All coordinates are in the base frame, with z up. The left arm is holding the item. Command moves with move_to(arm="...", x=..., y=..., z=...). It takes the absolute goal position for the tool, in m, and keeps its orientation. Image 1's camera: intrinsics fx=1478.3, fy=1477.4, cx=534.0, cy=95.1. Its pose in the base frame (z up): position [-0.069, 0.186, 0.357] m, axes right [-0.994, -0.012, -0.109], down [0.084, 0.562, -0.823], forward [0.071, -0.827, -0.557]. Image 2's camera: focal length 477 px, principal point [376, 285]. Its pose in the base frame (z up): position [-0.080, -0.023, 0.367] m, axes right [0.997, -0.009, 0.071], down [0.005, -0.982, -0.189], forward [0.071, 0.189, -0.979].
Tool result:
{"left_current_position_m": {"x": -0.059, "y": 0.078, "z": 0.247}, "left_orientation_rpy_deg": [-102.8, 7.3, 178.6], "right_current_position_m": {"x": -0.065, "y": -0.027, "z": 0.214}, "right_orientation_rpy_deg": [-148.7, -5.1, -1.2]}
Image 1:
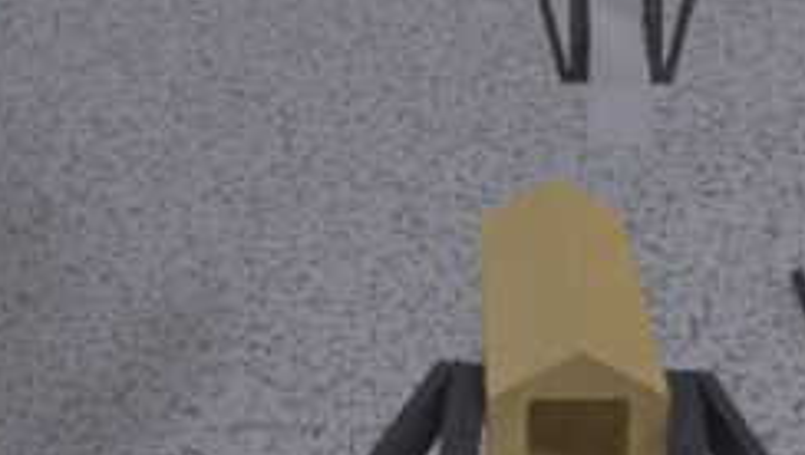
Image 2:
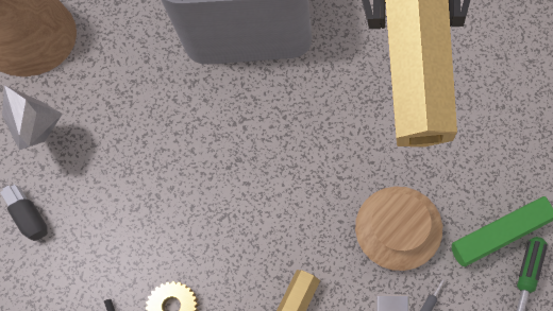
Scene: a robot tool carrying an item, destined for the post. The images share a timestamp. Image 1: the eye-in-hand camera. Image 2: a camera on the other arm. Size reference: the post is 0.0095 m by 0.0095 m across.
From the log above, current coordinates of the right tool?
{"x": -0.065, "y": -0.027, "z": 0.214}
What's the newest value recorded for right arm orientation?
[-148.7, -5.1, -1.2]
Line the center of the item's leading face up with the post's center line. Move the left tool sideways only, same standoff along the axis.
move_to(arm="left", x=-0.068, y=0.078, z=0.246)
